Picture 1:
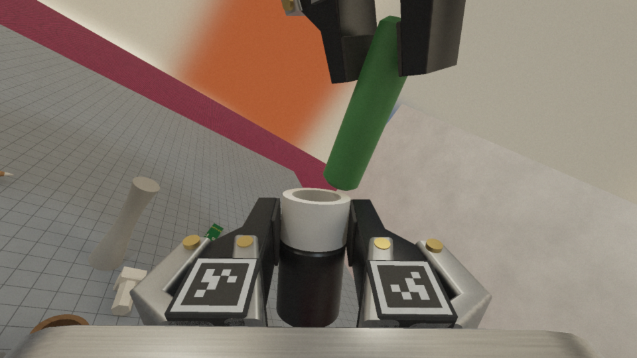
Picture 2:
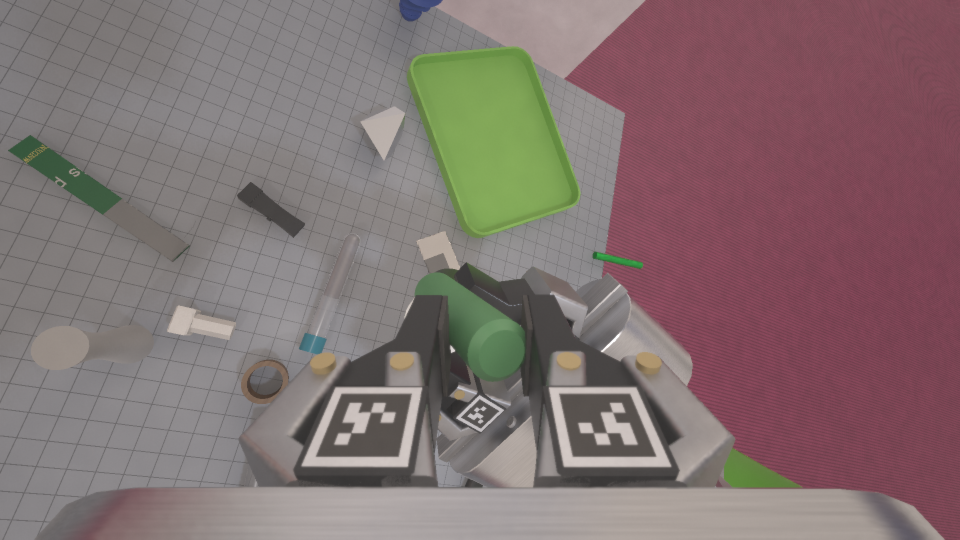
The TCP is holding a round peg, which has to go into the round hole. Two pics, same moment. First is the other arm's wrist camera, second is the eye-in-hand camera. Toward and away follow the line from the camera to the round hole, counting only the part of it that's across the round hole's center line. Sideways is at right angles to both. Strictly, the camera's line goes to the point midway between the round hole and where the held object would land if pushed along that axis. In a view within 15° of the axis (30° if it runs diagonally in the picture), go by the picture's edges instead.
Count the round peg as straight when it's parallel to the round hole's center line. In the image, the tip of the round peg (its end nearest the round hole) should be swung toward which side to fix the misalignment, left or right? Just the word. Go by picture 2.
right
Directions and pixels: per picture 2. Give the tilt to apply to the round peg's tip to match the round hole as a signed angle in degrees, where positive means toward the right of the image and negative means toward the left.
+20.3°
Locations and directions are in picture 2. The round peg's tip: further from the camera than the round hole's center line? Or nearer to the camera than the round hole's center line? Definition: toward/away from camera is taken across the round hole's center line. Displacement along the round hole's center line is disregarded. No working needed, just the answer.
nearer
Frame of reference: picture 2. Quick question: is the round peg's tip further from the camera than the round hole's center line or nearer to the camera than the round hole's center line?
nearer
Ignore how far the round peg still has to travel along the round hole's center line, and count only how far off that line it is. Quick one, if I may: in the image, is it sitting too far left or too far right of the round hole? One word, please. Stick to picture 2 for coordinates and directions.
left
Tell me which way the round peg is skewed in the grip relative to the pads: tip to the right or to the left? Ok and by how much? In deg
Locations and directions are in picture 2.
left, 21.7 degrees
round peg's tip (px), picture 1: [339, 183]
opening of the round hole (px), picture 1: [316, 195]
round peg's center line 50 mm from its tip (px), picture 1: [390, 58]
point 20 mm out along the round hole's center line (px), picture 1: [320, 142]
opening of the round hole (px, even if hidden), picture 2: [438, 323]
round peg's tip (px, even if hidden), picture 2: [434, 292]
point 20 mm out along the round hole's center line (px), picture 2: [431, 341]
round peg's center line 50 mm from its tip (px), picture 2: [484, 337]
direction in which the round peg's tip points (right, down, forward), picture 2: [-0.36, -0.18, 0.91]
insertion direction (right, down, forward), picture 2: [0.01, -0.17, 0.98]
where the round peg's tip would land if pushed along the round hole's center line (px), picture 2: [435, 289]
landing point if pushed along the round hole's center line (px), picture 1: [338, 191]
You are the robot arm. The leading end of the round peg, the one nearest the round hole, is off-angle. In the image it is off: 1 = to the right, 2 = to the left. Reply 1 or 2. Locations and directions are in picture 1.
2
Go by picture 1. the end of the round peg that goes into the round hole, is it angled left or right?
left
